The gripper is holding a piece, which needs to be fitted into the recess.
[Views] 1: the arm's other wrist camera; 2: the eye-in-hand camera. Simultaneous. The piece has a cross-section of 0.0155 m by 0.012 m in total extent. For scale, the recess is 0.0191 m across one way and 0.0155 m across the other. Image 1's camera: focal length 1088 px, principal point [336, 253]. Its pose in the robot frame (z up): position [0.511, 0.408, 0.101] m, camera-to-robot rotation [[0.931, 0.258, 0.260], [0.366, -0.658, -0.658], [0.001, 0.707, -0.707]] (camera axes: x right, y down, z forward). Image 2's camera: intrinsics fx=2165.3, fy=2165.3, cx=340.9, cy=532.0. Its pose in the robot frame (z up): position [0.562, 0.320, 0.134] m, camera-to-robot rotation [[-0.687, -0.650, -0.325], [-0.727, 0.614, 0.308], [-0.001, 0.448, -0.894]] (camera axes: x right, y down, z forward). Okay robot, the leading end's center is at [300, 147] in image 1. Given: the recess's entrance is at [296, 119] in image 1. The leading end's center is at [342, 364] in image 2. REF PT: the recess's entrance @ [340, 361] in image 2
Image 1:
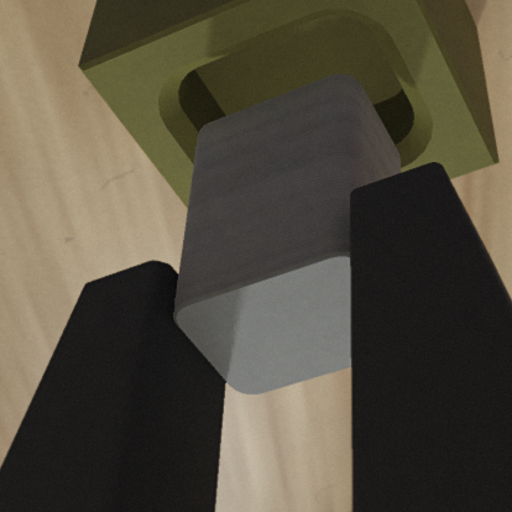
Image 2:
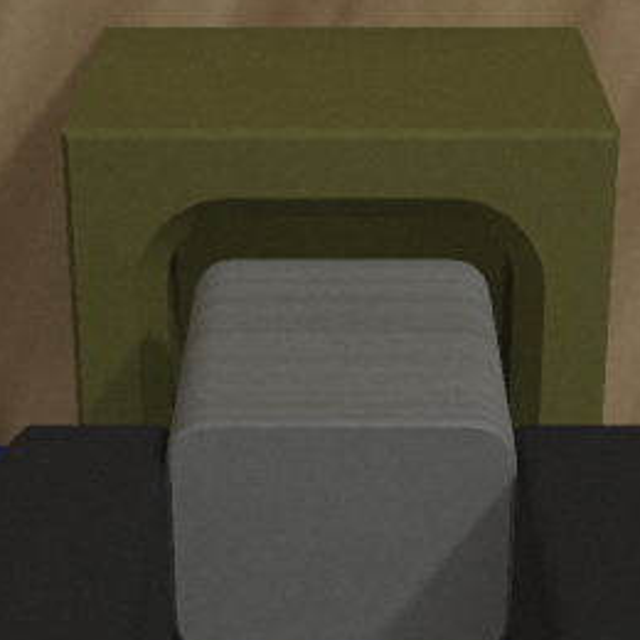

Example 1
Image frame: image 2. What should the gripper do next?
It's lined up and straight, so guide it straight in.
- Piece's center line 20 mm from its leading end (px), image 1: [294, 316]
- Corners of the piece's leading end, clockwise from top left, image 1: [189, 128], [351, 65], [407, 165], [254, 219]
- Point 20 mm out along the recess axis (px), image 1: [290, 280]
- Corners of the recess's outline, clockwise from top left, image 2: [162, 226], [518, 226], [508, 488], [172, 488]
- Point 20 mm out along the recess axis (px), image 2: [339, 522]
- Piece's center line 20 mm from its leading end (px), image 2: [341, 530]
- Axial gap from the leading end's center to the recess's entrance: 3 mm
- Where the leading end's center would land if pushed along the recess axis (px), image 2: [342, 344]
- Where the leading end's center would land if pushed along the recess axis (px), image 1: [300, 127]
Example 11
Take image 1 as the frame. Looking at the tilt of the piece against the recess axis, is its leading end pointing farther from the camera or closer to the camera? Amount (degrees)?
0°
